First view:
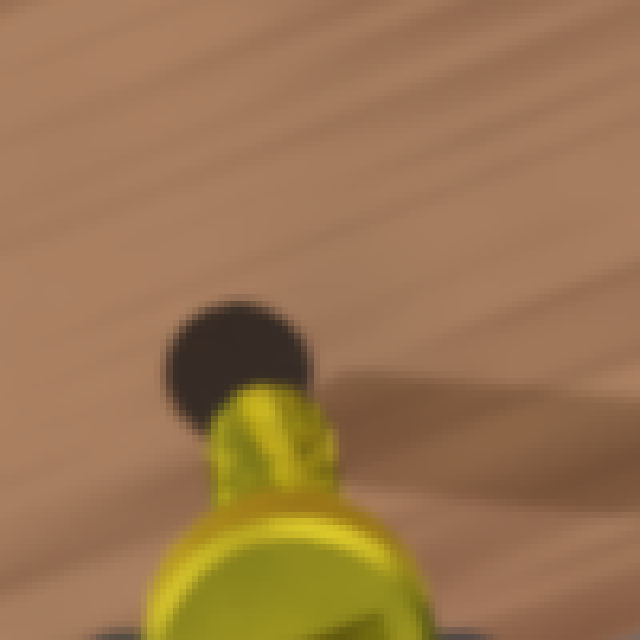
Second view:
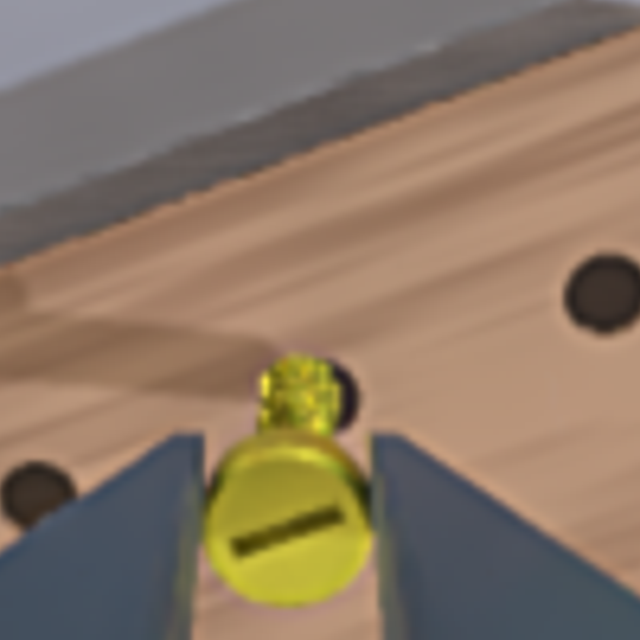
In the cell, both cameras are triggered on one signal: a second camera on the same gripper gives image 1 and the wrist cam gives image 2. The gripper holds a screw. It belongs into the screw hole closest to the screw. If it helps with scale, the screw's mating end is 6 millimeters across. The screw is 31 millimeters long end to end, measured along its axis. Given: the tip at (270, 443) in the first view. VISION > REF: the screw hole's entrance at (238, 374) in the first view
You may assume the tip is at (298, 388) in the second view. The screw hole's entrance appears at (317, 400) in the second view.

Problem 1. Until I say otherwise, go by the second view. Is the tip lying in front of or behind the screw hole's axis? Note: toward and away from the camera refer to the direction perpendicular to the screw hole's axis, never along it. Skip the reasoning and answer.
In front
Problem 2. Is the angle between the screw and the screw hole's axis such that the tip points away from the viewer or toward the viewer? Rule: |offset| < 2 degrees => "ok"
ok
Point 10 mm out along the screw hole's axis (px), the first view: (235, 430)
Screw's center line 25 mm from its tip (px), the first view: (287, 615)
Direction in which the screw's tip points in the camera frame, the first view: [-0.03, -0.34, 0.94]
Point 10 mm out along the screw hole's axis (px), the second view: (319, 440)
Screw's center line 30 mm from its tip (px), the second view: (286, 526)
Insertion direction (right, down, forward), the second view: [0.00, -0.34, 0.94]
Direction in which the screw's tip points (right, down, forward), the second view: [0.03, -0.34, 0.94]
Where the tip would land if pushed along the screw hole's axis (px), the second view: (298, 373)
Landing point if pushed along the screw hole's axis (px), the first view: (271, 421)
